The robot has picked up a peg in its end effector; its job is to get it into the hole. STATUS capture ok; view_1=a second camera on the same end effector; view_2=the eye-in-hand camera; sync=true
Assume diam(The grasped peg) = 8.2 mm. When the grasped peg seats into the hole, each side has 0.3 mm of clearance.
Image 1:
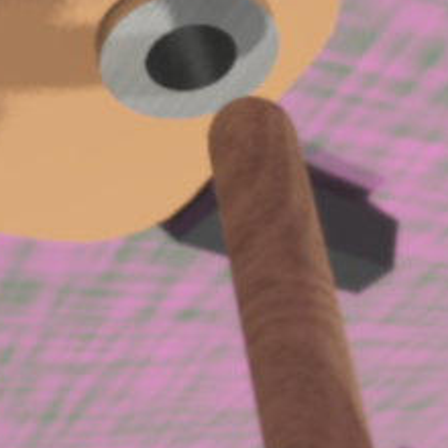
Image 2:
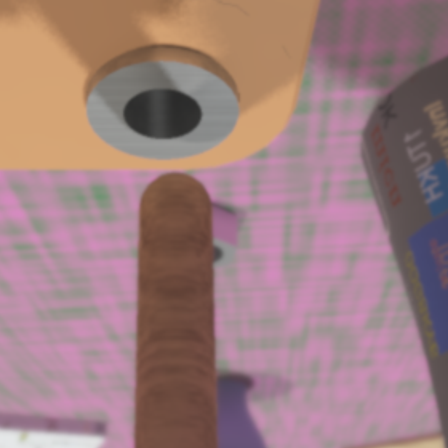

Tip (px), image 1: x=245, y=109
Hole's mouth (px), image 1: x=191, y=59
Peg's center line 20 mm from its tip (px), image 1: x=284, y=290
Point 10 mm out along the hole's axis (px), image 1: x=216, y=143
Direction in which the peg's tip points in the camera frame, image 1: [-0.21, -0.86, 0.47]
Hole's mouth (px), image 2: x=162, y=115
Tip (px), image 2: x=175, y=181
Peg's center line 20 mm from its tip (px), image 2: x=175, y=339
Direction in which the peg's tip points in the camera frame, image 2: [0.00, -0.92, 0.39]
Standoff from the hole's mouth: 6.2 mm
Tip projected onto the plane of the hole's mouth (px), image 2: x=175, y=134
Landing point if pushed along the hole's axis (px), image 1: x=229, y=58
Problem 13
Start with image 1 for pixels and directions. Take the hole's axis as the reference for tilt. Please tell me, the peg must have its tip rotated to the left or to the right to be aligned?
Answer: To the left.
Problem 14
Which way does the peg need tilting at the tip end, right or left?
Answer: Left
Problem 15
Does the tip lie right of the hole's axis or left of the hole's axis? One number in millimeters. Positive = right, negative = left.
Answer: 3.4
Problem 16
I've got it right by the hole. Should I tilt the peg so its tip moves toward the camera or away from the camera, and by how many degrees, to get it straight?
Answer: Tip toward the camera, 4°
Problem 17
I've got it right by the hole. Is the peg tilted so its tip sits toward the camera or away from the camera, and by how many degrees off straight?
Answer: Tip away from the camera, 4°
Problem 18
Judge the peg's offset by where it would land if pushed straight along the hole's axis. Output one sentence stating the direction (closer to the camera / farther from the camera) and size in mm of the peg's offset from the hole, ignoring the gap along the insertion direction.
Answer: The peg is 1.3 mm farther from the camera.
